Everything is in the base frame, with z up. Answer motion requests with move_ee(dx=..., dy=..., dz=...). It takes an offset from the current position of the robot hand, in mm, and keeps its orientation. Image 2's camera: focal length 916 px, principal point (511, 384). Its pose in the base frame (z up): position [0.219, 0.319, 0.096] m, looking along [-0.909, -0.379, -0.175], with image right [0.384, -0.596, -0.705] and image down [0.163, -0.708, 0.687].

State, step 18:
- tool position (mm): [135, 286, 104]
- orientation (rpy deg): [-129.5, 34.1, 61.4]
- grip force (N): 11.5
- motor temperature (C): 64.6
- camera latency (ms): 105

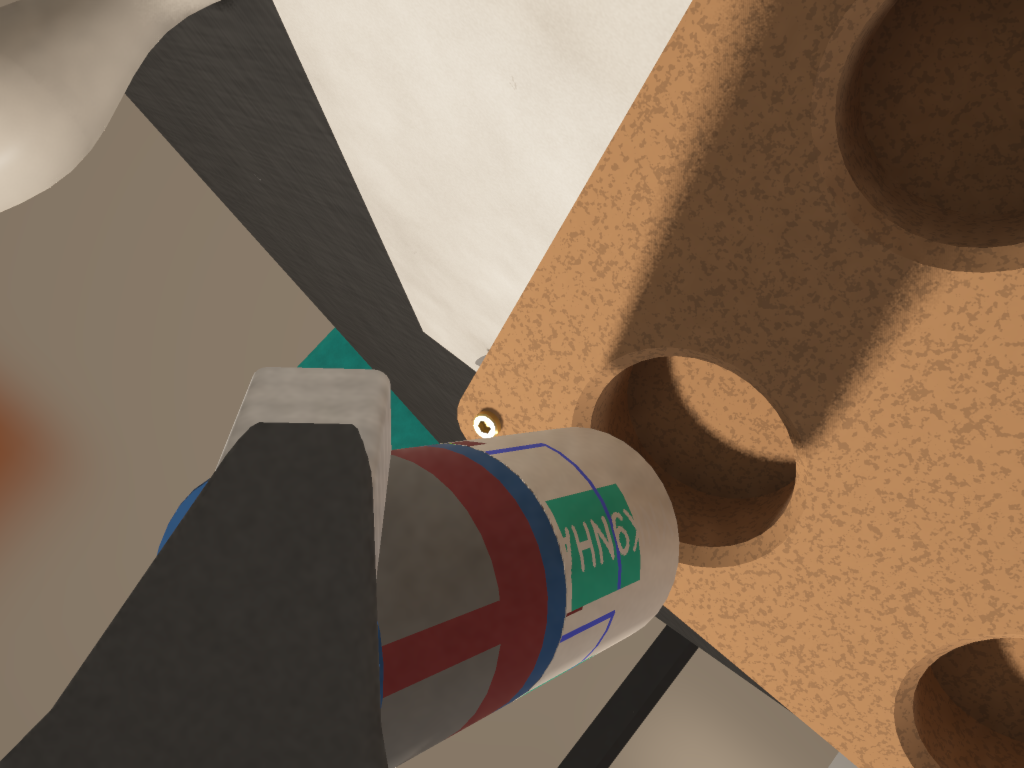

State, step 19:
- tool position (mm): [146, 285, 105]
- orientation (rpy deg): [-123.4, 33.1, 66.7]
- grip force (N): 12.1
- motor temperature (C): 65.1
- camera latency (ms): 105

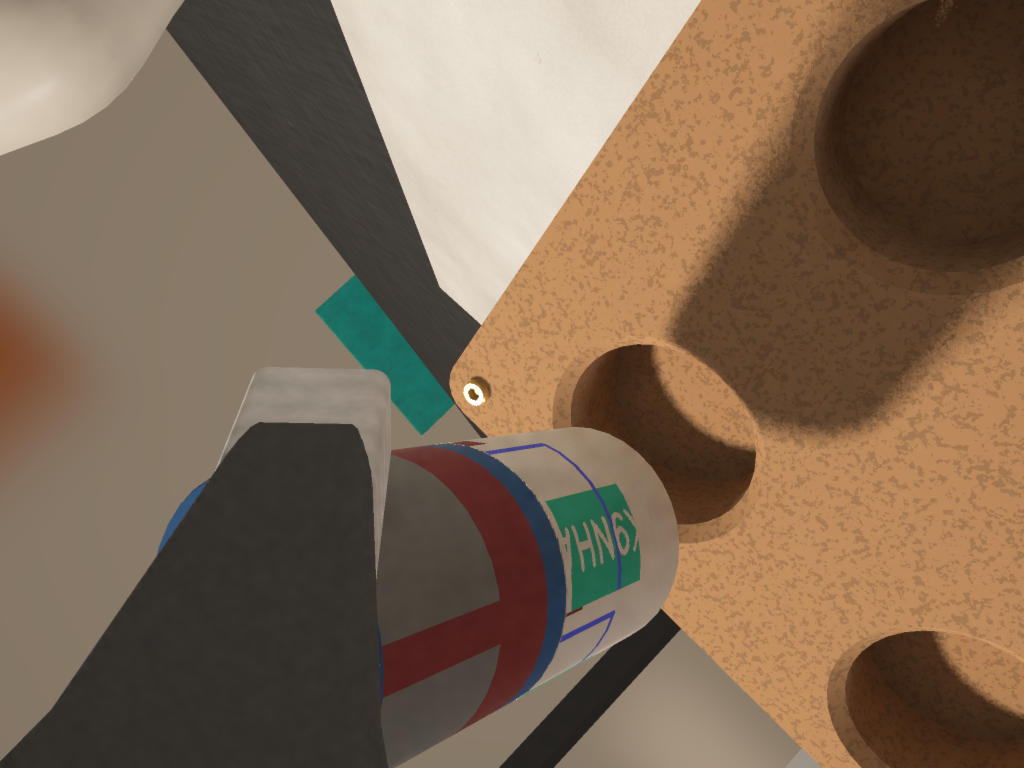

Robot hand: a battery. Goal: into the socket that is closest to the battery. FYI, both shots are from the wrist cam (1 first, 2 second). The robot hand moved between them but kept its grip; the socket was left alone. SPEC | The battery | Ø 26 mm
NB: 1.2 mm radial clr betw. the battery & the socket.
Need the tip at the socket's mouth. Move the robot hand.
move_ee(dx=-14, dy=-7, dz=-18)
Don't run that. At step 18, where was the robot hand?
[135, 286, 104]
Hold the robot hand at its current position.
move_ee(dx=0, dy=0, dz=0)
